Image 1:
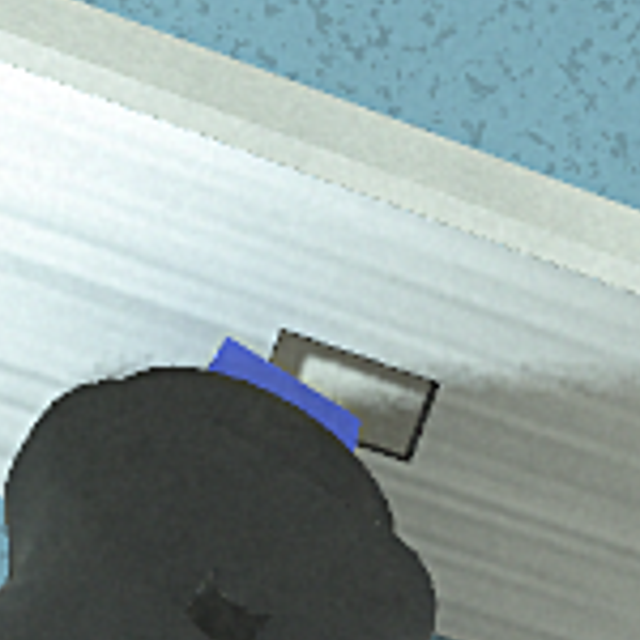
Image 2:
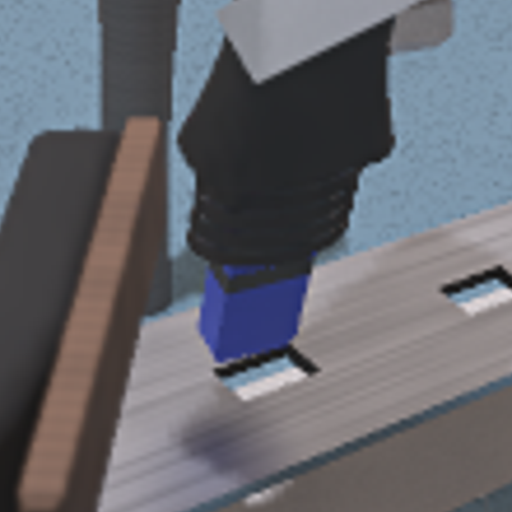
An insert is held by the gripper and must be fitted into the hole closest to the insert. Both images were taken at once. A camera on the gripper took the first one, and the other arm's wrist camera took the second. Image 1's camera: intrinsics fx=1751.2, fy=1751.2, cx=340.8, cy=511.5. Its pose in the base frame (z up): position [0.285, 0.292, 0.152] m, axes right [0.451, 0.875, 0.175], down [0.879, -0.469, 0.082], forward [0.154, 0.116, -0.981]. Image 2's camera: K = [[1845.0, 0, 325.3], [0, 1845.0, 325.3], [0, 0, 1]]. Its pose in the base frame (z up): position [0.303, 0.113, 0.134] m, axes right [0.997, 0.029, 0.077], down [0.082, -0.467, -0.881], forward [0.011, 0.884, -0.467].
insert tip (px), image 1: [279, 399]
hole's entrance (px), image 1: [346, 397]
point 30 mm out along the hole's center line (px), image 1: [407, 491]
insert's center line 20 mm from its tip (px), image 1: [247, 485]
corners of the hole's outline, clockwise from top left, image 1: [282, 330], [437, 384], [408, 461], [254, 409]
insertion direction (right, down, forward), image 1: [-0.12, -0.25, 0.96]
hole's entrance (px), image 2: [266, 370]
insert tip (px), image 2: [244, 343]
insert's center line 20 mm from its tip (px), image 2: [269, 223]
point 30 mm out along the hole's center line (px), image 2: [312, 164]
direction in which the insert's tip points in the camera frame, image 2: [-0.17, 0.67, 0.72]
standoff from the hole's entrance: 0.7 cm
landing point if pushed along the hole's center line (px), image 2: [235, 387]
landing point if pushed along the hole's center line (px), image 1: [271, 382]

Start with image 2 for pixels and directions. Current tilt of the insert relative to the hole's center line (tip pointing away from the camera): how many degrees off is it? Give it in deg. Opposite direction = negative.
11.2

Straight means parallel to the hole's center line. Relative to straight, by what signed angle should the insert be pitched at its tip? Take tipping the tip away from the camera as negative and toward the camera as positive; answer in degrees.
+11.2°

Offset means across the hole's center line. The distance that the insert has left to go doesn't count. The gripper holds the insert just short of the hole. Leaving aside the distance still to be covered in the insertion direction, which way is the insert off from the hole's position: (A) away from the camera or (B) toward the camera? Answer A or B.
B

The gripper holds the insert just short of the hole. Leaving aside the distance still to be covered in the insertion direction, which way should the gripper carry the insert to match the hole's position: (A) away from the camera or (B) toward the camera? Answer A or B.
A

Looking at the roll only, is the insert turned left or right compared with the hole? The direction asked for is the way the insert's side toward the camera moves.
left

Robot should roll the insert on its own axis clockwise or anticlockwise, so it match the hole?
anticlockwise

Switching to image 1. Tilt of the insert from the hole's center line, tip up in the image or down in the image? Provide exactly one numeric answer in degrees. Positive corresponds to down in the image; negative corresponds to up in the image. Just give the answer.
-4.4

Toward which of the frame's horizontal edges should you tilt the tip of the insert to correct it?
Toward the bottom edge
